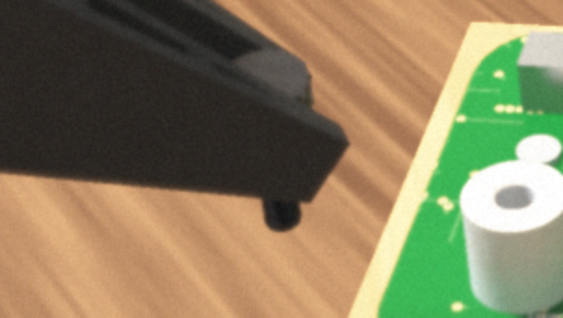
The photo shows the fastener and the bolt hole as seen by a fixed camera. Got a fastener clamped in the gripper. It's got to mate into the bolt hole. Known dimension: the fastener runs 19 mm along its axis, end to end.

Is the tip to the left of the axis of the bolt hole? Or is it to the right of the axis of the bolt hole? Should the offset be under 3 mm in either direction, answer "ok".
Left

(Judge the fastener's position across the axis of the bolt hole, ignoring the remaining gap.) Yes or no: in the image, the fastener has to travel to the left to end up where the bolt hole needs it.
No

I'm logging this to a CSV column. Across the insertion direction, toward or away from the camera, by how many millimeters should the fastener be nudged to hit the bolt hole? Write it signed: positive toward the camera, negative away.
-7.1

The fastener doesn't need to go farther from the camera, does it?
Yes, it does.

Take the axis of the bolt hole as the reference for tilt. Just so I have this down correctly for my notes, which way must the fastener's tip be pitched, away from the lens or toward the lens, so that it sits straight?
Toward

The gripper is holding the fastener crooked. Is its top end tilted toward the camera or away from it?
toward
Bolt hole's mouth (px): (514, 195)
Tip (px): (283, 219)
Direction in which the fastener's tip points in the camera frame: [0.04, 0.83, 0.55]
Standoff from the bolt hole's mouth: 7.2 mm
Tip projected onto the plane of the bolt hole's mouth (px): (292, 273)
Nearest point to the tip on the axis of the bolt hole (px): (509, 142)
